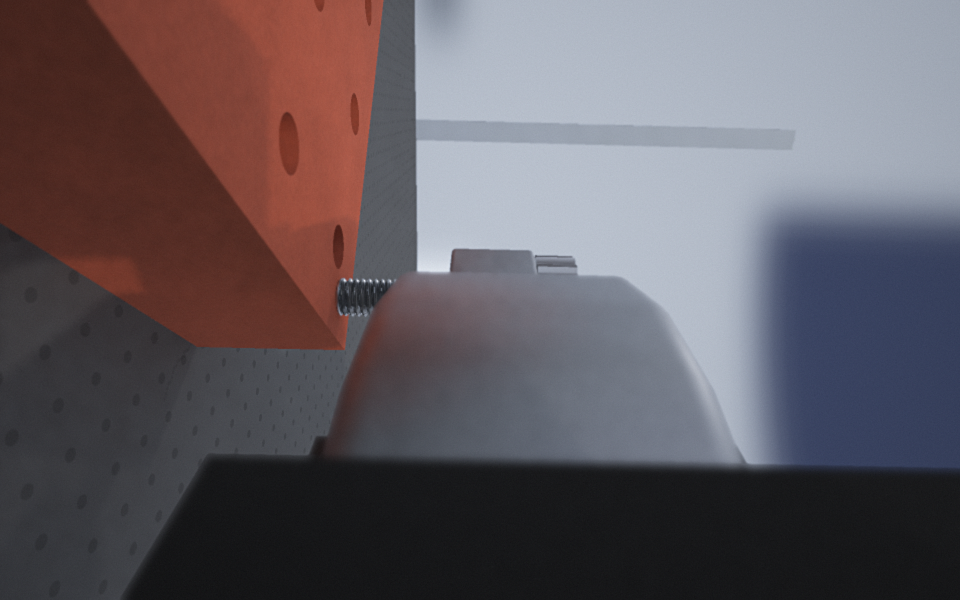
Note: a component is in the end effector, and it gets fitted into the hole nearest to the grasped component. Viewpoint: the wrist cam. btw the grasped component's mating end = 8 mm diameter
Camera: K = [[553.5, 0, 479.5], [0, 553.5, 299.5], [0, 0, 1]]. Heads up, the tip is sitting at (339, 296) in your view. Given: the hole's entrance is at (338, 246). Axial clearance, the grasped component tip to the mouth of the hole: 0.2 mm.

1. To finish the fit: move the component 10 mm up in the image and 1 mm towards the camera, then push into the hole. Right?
Yes. It's already straight, so go ahead.
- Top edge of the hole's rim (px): (338, 224)
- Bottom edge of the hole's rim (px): (338, 268)
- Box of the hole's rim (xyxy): [333, 224, 343, 268]
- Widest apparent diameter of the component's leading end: 37 px
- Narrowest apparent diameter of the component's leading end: 9 px
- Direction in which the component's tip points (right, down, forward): [-1.00, -0.02, -0.01]
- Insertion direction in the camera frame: [-1.00, -0.02, -0.01]
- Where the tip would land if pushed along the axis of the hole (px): (339, 296)
